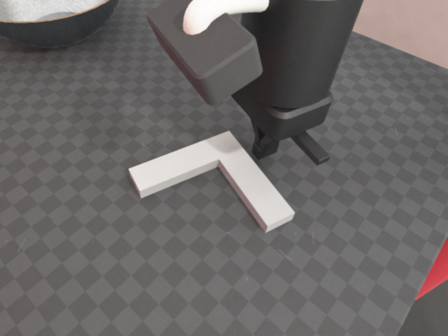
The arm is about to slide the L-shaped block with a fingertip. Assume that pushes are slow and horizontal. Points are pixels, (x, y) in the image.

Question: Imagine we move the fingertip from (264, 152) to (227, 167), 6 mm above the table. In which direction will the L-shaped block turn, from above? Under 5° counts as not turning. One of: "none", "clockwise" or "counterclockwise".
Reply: none
